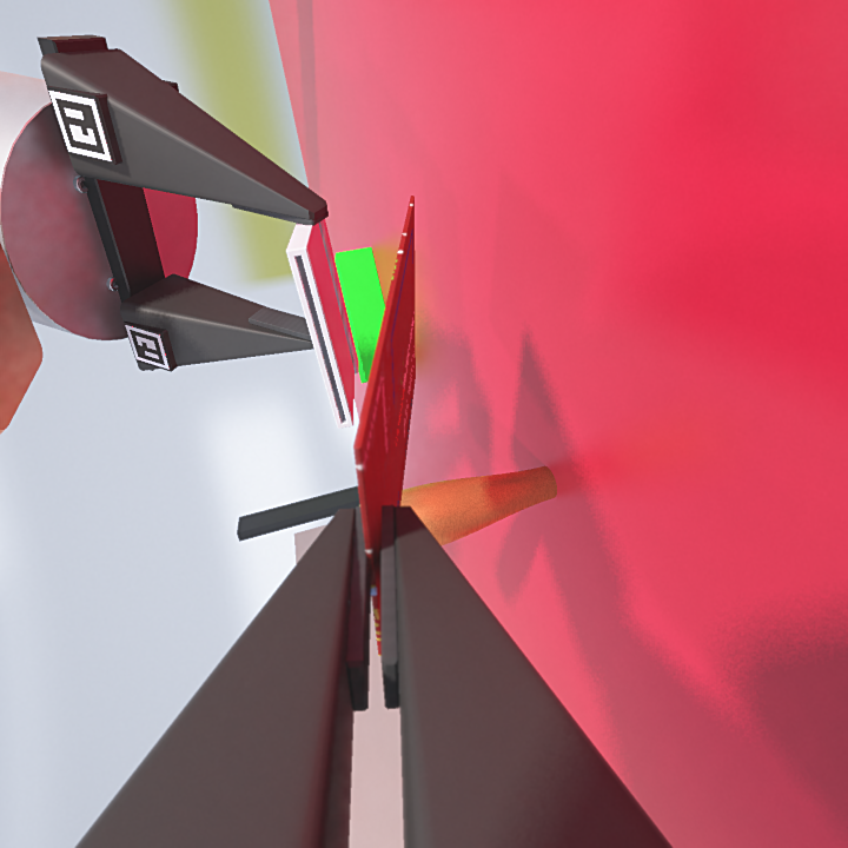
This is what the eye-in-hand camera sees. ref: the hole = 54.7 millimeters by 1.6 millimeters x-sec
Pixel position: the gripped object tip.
(413, 298)

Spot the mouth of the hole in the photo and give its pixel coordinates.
(323, 348)

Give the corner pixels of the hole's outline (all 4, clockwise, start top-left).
(295, 259), (302, 258), (346, 421), (341, 421)

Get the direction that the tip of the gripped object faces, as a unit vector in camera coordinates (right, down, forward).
[0.06, -0.67, 0.74]

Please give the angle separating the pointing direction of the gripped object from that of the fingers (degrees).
12

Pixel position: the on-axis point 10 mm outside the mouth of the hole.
(321, 365)

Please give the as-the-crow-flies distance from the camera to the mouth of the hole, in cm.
15.4 cm

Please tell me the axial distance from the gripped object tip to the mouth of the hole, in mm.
3.1

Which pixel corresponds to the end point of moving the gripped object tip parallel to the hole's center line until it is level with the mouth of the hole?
(412, 294)

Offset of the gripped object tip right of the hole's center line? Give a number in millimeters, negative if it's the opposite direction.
+25.7

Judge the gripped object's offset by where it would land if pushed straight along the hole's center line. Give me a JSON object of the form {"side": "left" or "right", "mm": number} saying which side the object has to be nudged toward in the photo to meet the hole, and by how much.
{"side": "left", "mm": 25.7}

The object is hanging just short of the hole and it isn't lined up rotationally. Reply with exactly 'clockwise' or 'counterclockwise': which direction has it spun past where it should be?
clockwise

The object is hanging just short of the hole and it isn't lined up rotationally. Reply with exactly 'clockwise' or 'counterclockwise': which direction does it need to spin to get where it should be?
counterclockwise

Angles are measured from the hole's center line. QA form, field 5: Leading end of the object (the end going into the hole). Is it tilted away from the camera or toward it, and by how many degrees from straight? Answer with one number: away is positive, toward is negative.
-6°

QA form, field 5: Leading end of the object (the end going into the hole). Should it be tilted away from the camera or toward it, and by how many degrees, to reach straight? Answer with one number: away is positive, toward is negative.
6°

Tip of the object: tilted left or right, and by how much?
Right by 9°

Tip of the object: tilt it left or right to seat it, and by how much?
Left by 9°

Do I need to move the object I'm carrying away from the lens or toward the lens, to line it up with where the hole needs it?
I need to move it away from the lens.

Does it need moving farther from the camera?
Yes.
